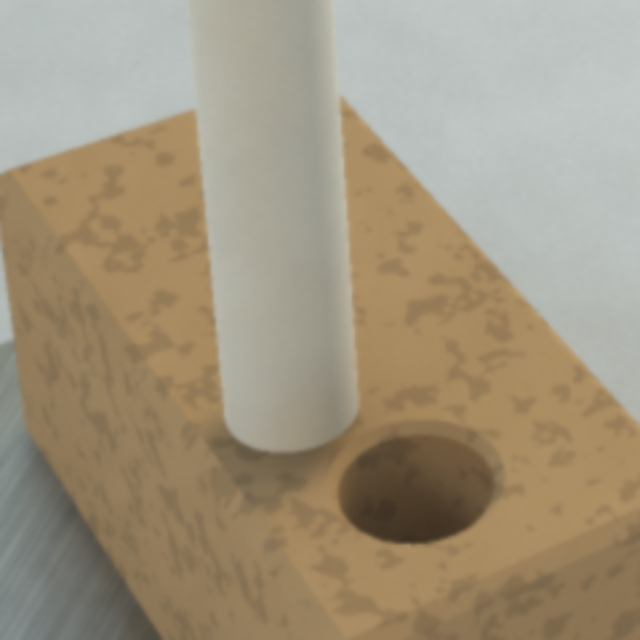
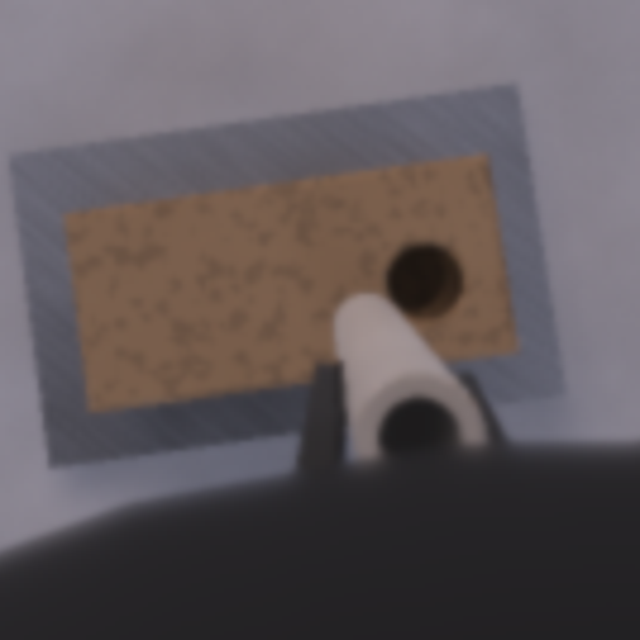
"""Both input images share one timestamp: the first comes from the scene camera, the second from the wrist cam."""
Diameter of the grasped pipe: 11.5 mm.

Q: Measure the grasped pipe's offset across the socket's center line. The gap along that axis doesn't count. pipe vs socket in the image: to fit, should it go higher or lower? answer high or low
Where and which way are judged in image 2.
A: high
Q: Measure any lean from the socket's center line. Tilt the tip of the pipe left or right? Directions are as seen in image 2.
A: Left
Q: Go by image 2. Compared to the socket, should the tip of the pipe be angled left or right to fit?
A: Left.
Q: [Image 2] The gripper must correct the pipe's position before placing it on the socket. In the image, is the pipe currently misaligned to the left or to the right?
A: To the left
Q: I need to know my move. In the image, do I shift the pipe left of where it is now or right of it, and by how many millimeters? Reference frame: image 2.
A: Right of it, 10.4 mm
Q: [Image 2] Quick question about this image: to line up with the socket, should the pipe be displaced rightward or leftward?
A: It should be displaced rightward.
